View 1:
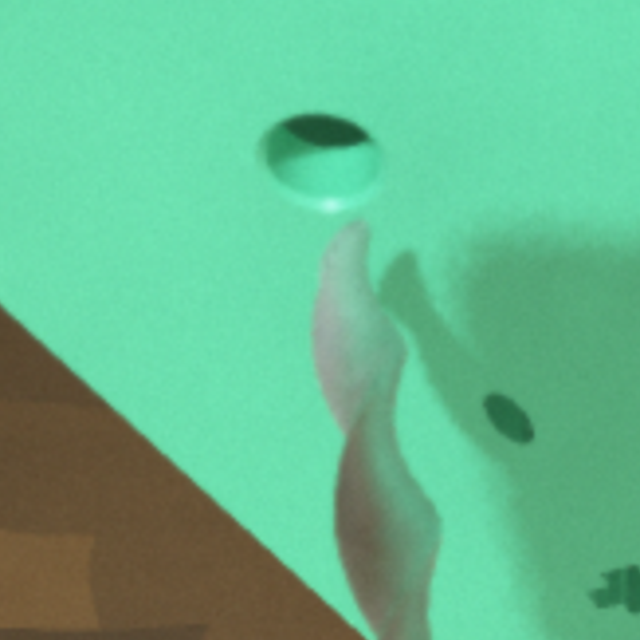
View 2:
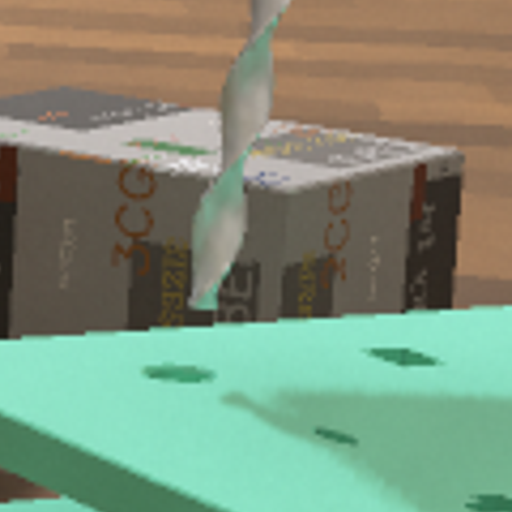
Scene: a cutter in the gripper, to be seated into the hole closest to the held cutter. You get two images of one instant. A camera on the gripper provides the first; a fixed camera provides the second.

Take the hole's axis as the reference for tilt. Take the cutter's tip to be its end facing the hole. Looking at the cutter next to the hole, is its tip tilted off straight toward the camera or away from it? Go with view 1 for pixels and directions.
Its tip is tilted off away from the camera.
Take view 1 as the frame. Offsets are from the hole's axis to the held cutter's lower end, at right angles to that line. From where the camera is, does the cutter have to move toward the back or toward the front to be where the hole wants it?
front
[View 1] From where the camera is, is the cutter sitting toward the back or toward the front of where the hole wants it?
back
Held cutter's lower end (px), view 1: (345, 252)
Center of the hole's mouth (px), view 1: (323, 163)
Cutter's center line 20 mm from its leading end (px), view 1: (375, 447)
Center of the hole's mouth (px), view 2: (178, 373)
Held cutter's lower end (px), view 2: (201, 307)
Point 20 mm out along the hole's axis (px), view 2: (189, 212)
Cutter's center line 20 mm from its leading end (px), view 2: (236, 146)
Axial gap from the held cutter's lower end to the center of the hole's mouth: 8.4 mm
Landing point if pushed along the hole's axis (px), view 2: (196, 375)
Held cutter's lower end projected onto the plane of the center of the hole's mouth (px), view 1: (352, 173)
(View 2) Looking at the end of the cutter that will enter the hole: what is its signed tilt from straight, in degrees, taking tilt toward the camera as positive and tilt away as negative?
8°
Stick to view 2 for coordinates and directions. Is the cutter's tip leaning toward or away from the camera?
It's leaning toward the camera.
